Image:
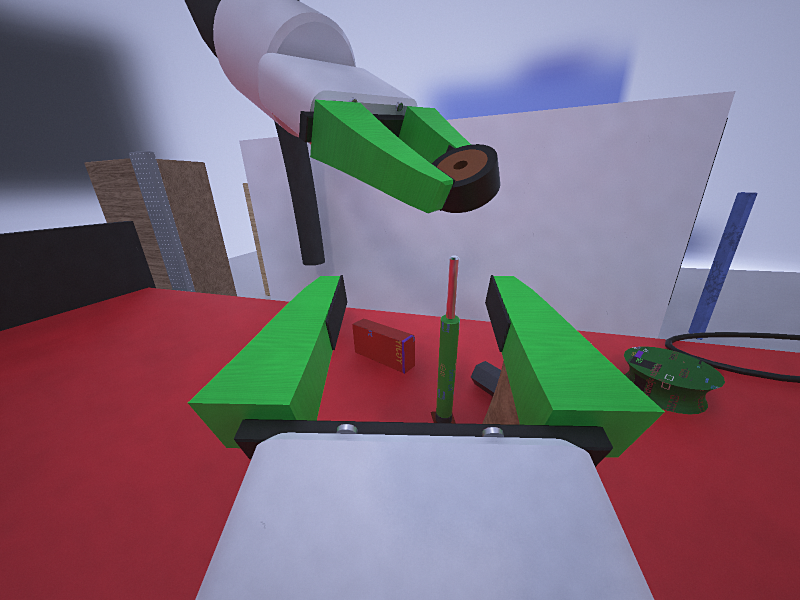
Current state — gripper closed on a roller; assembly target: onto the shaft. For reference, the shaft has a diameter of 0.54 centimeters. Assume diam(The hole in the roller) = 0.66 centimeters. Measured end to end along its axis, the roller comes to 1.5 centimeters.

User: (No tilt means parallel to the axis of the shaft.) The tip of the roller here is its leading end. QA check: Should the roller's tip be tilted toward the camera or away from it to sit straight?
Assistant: The tip should be tilted 28° toward the camera.
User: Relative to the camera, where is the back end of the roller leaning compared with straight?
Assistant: Toward the camera
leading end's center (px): (466, 192)
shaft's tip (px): (454, 256)
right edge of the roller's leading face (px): (500, 185)
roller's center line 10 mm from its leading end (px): (462, 174)
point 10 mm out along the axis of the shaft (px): (455, 238)
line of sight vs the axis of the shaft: 71°
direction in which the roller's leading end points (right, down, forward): [0.34, 0.57, 0.75]
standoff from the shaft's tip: 33.2 mm
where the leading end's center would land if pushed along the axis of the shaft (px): (461, 256)
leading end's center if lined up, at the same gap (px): (458, 192)
